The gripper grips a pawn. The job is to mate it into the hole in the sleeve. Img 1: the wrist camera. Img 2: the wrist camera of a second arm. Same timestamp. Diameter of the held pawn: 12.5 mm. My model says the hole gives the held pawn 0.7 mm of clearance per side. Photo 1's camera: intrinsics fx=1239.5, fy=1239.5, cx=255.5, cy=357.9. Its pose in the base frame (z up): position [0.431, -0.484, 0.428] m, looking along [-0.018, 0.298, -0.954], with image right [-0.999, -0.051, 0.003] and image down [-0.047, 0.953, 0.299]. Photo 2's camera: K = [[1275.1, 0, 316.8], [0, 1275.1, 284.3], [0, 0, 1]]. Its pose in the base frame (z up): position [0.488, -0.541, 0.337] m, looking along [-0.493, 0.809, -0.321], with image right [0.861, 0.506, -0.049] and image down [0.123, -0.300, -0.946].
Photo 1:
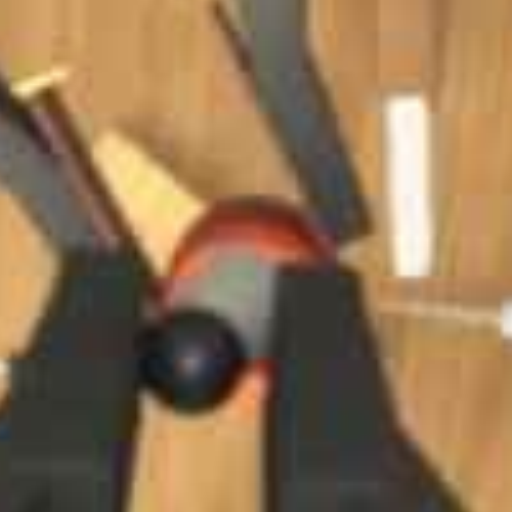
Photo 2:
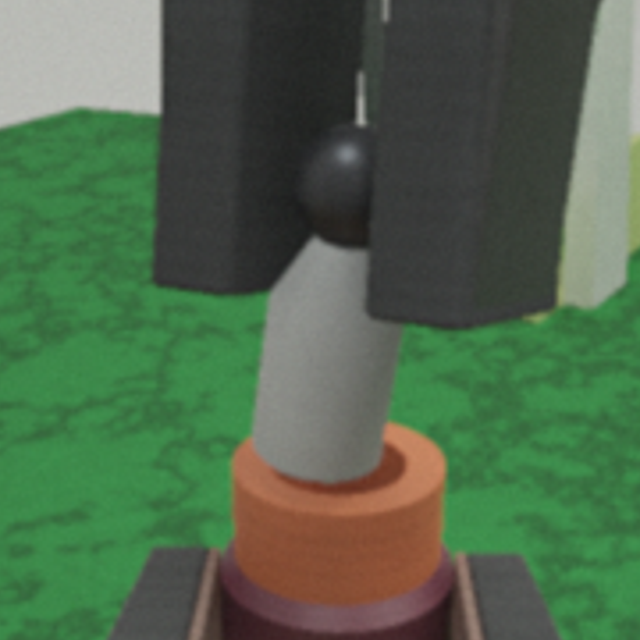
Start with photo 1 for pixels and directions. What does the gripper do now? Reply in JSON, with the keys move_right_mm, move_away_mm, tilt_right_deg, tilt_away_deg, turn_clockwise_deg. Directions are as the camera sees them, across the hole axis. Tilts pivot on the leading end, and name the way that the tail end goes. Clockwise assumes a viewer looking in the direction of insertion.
{"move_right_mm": 1.1, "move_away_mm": 4.9, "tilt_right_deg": 8, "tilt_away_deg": -2, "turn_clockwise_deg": 0}
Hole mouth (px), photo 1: (246, 324)
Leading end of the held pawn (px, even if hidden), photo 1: (244, 292)
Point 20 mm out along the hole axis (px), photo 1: (235, 377)
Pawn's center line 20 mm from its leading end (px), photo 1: (206, 341)
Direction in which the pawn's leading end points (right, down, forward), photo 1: [0.19, -0.31, 0.93]
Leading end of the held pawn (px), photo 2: (316, 450)
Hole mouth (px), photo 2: (338, 462)
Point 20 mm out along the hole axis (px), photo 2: (341, 272)
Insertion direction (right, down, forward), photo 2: [-0.01, 0.94, 0.33]
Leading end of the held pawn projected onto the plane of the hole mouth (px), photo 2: (315, 483)
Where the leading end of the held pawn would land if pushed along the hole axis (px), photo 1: (246, 285)
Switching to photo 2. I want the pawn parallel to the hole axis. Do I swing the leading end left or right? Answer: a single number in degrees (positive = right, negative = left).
7
